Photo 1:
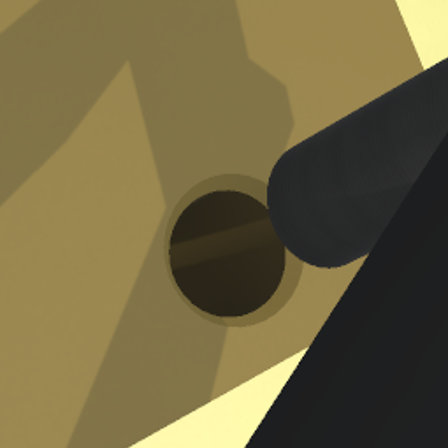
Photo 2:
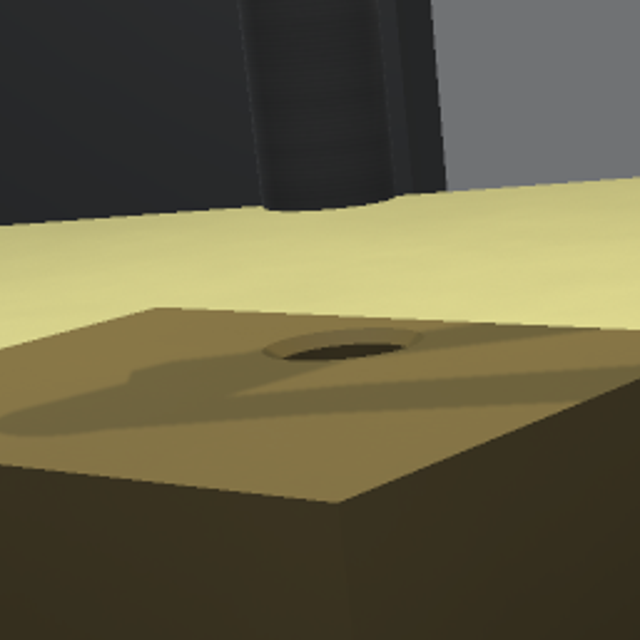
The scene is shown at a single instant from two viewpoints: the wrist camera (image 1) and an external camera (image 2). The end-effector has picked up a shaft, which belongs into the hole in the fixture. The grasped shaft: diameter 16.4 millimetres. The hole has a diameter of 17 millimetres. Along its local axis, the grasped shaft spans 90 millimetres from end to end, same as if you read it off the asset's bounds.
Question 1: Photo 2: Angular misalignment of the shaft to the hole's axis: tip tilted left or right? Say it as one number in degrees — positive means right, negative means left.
0
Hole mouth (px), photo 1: (238,247)
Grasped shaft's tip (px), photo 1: (324,202)
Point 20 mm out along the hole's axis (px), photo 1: (338,193)
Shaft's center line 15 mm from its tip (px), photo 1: (406,158)
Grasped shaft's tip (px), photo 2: (329,201)
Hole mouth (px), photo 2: (343,343)
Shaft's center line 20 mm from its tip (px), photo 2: (311,28)
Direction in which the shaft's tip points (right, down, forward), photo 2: [0.08, 0.92, 0.38]
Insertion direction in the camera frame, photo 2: [0.08, 0.92, 0.38]
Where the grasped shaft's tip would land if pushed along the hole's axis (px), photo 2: (345,343)
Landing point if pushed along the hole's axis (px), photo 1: (238,248)
